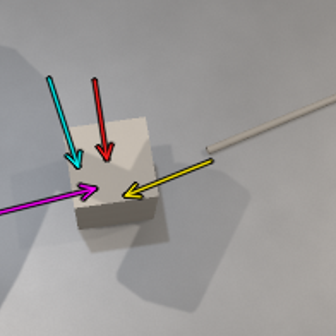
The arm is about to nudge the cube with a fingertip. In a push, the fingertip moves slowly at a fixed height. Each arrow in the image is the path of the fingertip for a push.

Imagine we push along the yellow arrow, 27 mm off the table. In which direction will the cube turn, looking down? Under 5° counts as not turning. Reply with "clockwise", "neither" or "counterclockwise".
clockwise
